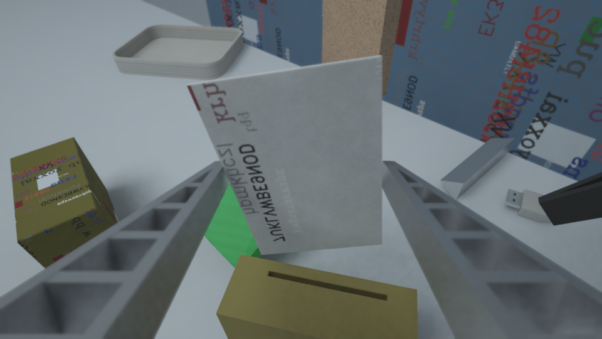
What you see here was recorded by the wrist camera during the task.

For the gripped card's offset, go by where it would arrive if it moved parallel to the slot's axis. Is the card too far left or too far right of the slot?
left

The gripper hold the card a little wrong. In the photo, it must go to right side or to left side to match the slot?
Right side

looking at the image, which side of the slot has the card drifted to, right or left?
left

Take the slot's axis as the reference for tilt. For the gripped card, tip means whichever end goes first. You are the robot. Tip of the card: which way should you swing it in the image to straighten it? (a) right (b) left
b

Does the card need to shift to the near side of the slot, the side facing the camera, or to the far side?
near

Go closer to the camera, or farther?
Closer.

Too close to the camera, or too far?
Too far.

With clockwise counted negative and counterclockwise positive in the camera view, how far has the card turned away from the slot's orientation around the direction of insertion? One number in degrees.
+13°

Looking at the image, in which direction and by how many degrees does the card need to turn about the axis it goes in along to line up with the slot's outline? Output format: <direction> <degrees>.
clockwise 13

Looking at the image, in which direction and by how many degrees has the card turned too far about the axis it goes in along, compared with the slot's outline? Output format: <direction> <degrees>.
counterclockwise 13
